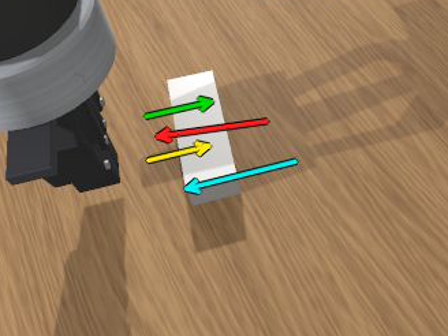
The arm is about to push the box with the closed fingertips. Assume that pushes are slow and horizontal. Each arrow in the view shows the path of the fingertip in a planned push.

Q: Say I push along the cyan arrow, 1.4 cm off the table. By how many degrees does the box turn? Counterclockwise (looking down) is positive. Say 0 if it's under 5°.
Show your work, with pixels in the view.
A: The push goes from [295, 161] to [186, 188].
In the view, it goes mostly left.
The center of mass is at [203, 134].
The push's line passes below the center of mass.
Pushing left, below the center of mass, turns it clockwise.
Answer: -43
